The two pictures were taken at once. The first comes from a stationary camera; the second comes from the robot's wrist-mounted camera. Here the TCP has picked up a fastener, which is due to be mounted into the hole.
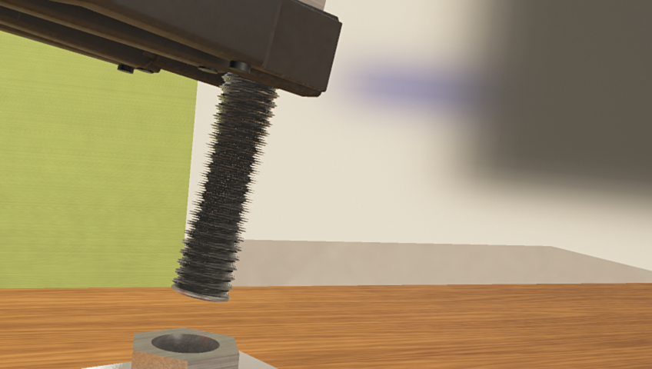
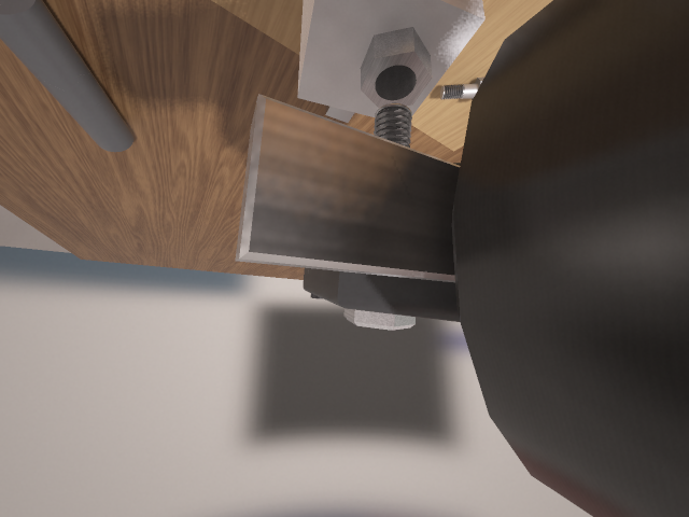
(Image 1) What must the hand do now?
Swing the fastener's tail end 9° left and 4° to the near side, pivoting on its leading end. Move the fastener 2.5 mm left and 2.2 mm to the near side. Then push it straight in.
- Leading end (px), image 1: (199, 295)
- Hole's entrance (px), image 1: (185, 343)
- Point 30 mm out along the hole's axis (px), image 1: (195, 227)
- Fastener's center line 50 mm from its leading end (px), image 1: (245, 107)
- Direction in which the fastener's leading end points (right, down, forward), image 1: [-0.23, 0.97, -0.02]
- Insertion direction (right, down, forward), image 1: [-0.10, 0.99, 0.07]
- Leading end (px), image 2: (393, 114)
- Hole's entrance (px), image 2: (395, 84)
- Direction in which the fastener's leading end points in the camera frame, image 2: [0.08, -0.99, 0.08]
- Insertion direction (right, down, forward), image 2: [0.01, -0.97, 0.23]
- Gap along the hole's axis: 12.2 mm
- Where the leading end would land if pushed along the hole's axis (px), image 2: (392, 90)
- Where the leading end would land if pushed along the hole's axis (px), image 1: (195, 341)
